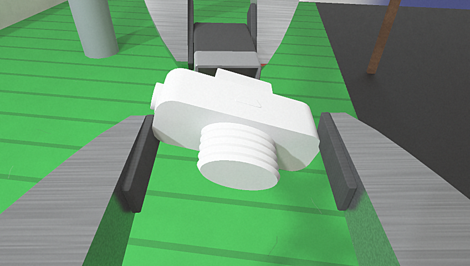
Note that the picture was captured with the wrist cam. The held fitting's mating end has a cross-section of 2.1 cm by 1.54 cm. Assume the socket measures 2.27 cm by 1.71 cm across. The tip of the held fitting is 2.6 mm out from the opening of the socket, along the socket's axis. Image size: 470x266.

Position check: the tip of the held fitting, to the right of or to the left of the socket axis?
right

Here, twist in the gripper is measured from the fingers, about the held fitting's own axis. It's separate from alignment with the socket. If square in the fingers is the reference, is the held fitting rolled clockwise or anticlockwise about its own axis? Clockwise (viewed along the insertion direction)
clockwise

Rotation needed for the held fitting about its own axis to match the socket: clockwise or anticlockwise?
anticlockwise

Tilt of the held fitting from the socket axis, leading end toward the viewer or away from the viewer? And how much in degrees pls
1° away

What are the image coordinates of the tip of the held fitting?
(238, 91)

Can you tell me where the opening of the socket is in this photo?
(227, 87)

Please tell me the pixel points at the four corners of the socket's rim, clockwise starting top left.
(197, 67), (258, 67), (253, 104), (198, 104)

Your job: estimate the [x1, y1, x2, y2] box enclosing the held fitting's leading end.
[208, 68, 269, 111]

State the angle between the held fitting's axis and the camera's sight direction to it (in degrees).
35

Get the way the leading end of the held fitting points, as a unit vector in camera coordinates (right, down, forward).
[0.00, -0.68, 0.73]

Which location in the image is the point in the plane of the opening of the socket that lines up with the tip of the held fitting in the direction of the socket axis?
(237, 87)

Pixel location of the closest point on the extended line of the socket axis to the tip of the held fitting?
(228, 90)

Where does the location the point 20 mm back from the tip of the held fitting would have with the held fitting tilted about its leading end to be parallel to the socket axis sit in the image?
(245, 124)
